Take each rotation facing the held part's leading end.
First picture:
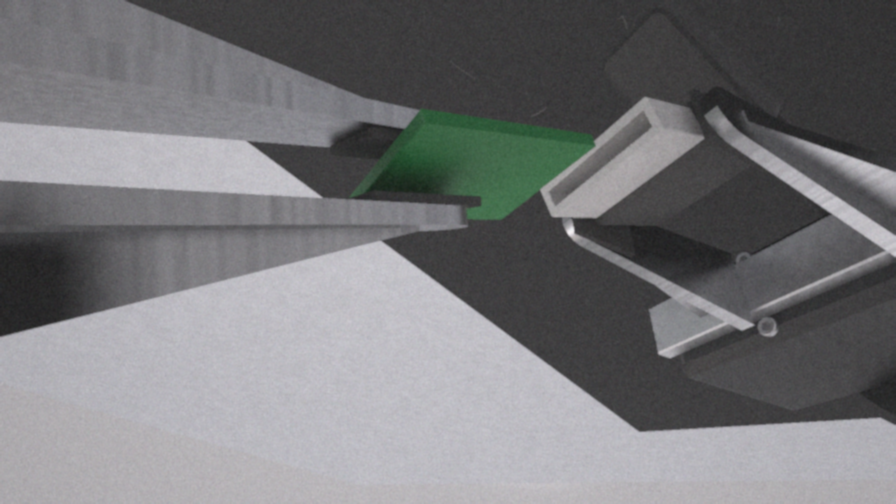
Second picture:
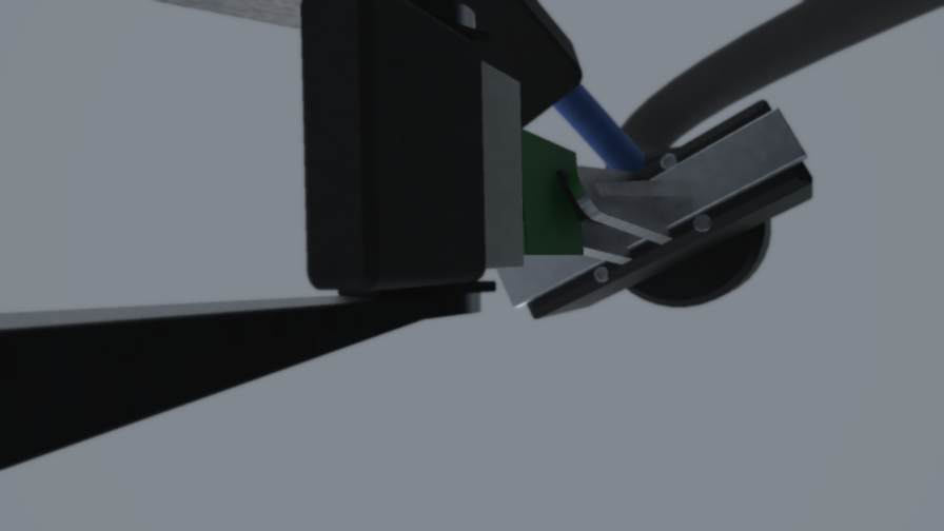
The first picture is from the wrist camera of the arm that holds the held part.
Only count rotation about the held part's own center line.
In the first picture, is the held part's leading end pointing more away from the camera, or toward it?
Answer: Away
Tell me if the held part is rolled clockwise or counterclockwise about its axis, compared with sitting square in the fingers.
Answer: Clockwise
